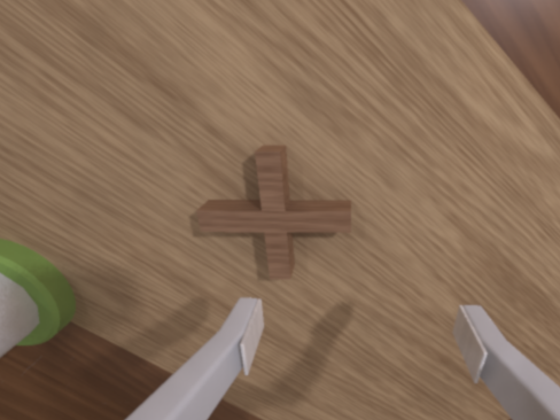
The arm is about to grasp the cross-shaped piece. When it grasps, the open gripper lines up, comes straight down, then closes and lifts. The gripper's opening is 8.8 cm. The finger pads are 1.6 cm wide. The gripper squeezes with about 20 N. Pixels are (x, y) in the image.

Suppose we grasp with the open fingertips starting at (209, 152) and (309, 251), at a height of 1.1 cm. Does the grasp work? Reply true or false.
true
